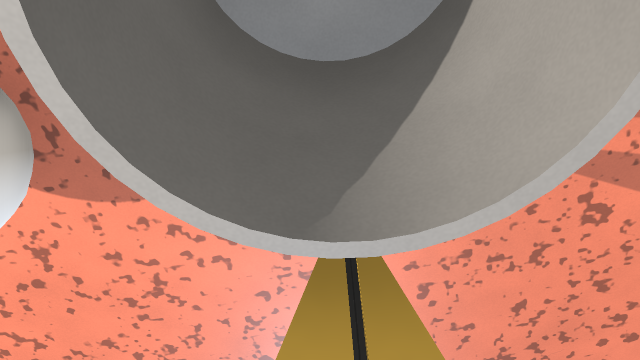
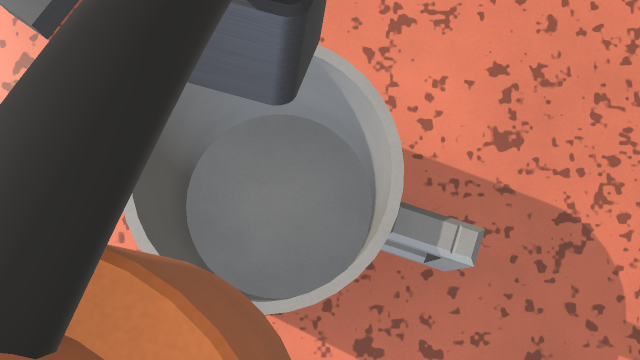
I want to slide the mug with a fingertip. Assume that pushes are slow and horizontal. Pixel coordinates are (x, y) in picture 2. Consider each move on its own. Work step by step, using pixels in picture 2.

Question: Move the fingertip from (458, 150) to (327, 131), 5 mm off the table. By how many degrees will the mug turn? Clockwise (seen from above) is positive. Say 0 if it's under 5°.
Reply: Center of mass: (289, 198)
Looking along the push, its line passes 34 mm right of the center of mass.
Pushing on the right turns it counterclockwise.
Answer: -30

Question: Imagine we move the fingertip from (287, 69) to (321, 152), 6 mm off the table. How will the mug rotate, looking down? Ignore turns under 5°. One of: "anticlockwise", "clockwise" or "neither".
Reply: Center of mass: (289, 198)
Looking along the push, its line passes 19 mm left of the center of mass.
Pushing on the left turns it clockwise.
Answer: clockwise
